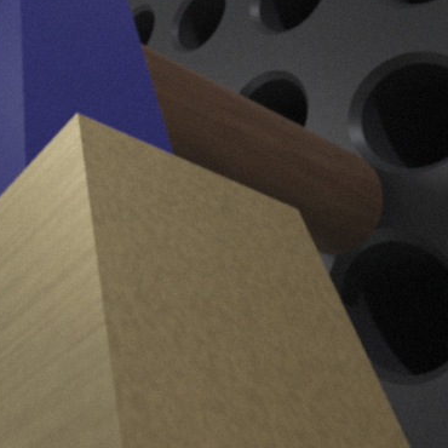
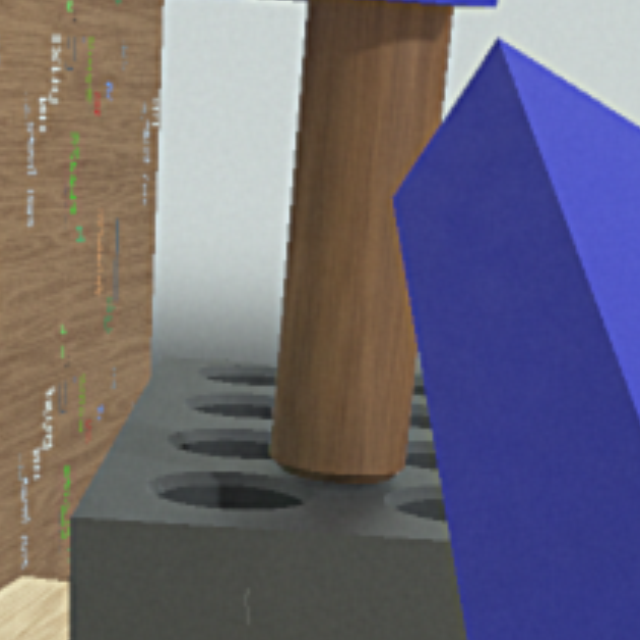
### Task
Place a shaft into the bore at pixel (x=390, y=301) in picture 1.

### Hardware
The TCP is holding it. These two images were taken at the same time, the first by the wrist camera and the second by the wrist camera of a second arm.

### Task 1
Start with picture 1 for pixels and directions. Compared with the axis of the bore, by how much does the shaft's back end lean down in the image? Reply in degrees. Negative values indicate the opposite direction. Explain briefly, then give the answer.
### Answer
Tip at (338, 203)
30 mm back along its center line: (240, 157)
If it were straight, that would be at (240, 160)
The difference has a component of 3.1 px up in the image
At about 4.64 px/mm, that's 3.1 / 4.64 = 0.7 mm
Its back end leans asin(0.7 / 30) = 1° that way, so its tip points down in the image
Answer: -1
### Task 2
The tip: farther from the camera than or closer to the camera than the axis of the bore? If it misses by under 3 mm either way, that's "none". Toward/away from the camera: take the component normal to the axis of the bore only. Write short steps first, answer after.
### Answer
Picture 1: tip at (338, 203), bore at (390, 301)
Picture 2: tip at (336, 471), bore at (231, 489)
Let g be the gap along the axis, d the offset away from picture 1's camera, and s the offset downward in picture 1
s ≈ -15.0 mm
In picture 1 it looks 13.1 mm out along the axis: 0.57 g + 0.82 d + 0.07 s = 13.1
In picture 2 it looks 4.3 mm out along the axis: 0.98 g + 0.22 d + 0.05 s = 4.3
Solving: g = 1.5 mm, d = 16.2 mm
Answer: farther
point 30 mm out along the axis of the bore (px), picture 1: (281, 259)
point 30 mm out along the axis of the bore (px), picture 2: (240, 311)
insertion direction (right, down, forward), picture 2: [-0.06, 0.95, 0.31]
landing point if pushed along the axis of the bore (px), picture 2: (335, 479)
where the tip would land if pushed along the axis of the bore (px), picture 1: (342, 205)
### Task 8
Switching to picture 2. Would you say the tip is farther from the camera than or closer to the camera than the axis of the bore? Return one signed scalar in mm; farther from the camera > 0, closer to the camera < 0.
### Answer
+12.8
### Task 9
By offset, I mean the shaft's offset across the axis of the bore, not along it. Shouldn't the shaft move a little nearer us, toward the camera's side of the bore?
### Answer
Yes
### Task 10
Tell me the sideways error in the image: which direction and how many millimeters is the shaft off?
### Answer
Right, 18.1 mm
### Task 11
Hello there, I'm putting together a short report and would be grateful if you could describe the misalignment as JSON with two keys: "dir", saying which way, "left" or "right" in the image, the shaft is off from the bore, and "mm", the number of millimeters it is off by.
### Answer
{"dir": "right", "mm": 18.1}
